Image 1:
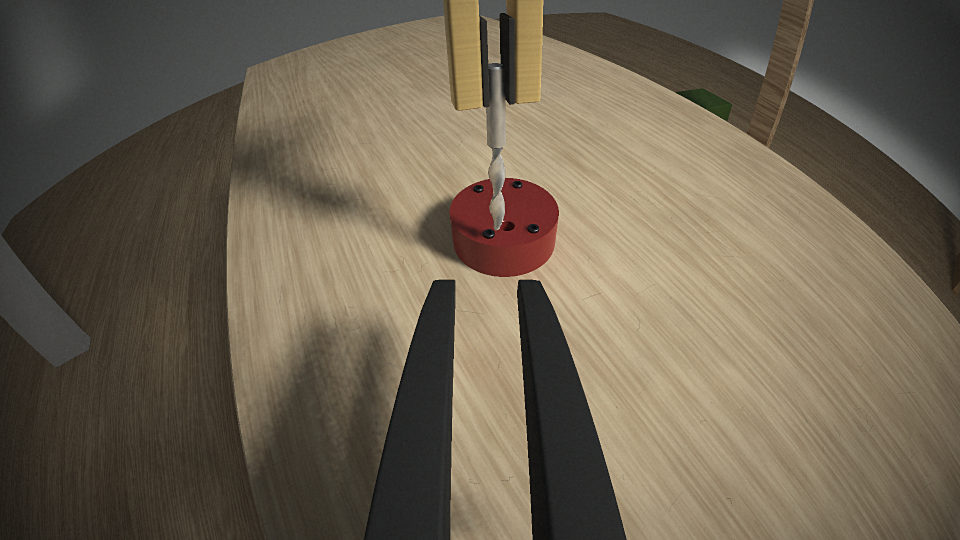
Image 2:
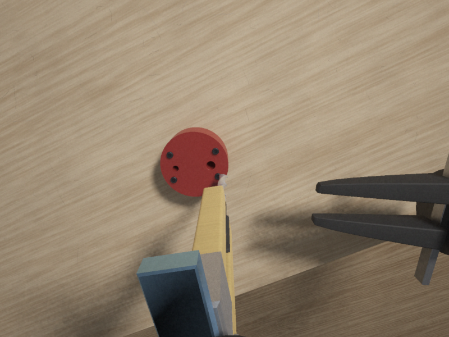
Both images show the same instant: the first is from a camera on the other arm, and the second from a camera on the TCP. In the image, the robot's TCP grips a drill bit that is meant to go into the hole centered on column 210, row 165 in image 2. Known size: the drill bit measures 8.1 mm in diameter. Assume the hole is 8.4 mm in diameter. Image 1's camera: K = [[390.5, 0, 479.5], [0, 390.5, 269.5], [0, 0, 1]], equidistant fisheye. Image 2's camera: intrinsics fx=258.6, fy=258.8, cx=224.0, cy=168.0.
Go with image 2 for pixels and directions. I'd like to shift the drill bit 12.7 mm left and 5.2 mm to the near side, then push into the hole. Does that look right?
Not yet. Tilt the drill bit's rear end 3 degrees right, pivoting on its leading end. Then make that move, and push it straight in.
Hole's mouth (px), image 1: (506, 225)
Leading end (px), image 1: (497, 225)
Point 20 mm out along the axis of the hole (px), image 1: (507, 197)
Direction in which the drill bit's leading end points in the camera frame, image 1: [0.04, 0.71, 0.70]
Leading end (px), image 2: (223, 176)
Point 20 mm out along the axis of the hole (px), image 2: (209, 172)
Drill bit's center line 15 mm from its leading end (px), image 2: (222, 182)
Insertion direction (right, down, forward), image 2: [0.00, -0.32, 0.95]
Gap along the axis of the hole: 11.2 mm
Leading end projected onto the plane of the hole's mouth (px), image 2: (223, 171)
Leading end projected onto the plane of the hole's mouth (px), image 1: (497, 241)
